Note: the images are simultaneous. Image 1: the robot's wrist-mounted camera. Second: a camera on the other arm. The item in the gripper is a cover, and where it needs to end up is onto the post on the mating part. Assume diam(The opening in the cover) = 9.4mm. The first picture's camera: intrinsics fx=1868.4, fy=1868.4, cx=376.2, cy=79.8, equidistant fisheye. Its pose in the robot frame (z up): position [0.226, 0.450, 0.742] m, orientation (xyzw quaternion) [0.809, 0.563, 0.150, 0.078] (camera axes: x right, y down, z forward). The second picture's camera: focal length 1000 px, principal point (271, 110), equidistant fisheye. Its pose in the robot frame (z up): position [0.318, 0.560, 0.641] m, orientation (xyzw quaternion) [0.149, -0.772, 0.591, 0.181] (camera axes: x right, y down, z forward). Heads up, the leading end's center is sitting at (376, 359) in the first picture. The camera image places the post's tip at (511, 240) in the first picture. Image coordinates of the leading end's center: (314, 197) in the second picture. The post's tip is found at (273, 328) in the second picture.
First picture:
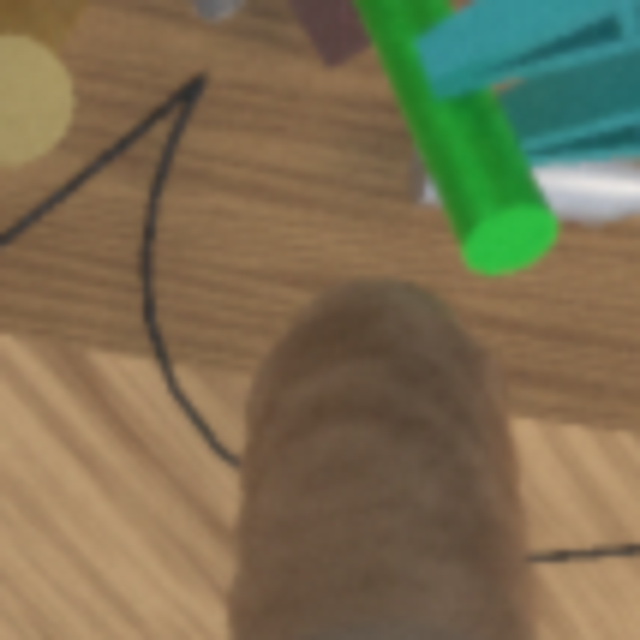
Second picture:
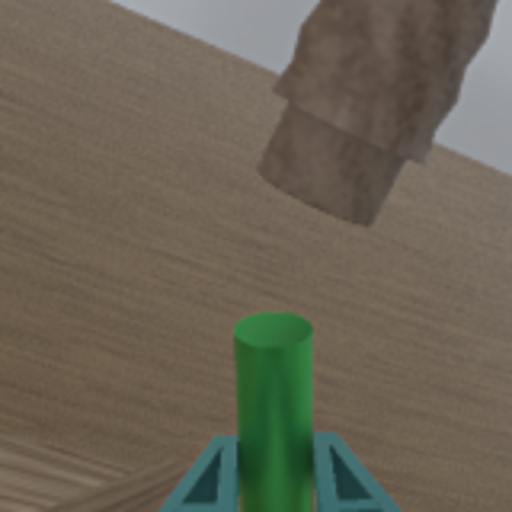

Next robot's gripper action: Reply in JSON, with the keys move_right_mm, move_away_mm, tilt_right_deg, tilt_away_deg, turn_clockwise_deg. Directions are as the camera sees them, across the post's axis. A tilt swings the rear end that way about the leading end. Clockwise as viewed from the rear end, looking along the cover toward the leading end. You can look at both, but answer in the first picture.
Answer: {"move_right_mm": 14.3, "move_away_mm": 5.5, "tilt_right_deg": 8, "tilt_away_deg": 27, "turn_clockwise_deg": 0}
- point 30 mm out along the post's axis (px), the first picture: (638, 521)
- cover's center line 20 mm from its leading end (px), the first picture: (380, 498)
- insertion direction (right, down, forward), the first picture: [-0.29, -0.68, 0.67]
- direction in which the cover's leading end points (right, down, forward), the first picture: [-0.01, -0.37, 0.93]
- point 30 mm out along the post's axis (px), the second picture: (267, 58)
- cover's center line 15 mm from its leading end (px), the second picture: (369, 83)
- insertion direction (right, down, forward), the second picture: [0.02, 0.97, 0.26]
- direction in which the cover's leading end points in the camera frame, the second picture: [-0.43, 0.90, 0.08]
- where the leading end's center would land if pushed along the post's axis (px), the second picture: (314, 273)
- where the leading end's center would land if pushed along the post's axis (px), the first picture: (342, 268)
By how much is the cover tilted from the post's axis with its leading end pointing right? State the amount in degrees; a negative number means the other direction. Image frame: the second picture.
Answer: -26
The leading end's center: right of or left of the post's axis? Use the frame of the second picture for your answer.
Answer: right
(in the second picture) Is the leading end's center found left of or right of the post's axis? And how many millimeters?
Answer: 5 mm right
